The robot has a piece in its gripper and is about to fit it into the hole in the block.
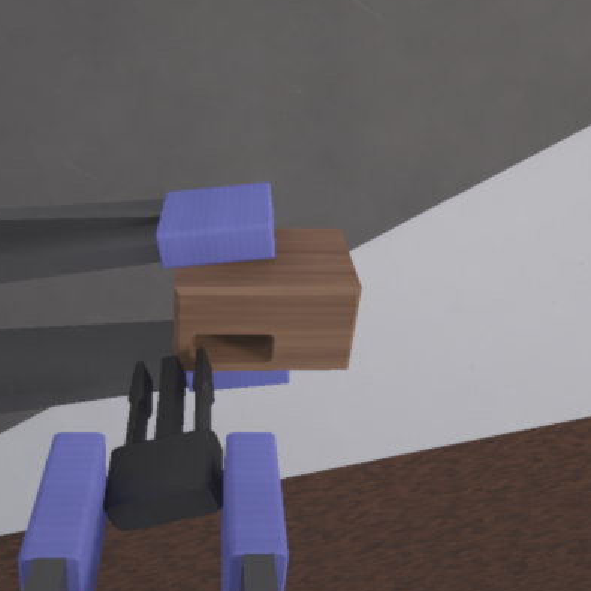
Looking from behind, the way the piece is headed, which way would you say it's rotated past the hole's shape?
Counterclockwise.
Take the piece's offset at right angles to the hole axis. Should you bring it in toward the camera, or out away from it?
In toward the camera
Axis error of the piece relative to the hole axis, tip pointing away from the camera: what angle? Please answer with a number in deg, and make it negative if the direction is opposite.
-4
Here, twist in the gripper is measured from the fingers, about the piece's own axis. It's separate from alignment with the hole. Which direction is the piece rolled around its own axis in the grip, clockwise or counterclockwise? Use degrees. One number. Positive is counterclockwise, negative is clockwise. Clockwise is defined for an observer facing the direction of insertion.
+18
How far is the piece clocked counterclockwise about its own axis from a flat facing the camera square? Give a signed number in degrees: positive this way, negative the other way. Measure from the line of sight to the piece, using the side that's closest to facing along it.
+21
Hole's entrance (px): [232, 348]
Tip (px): [174, 365]
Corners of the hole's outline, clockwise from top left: [190, 334], [275, 334], [272, 362], [189, 363]
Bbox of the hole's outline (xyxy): [189, 334, 275, 363]
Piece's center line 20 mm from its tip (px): [169, 433]
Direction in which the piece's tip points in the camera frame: [-0.07, -0.54, 0.84]
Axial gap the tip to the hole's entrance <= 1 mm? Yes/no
Yes
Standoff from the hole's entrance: 0.7 mm
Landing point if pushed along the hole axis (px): [174, 363]
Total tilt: 4°
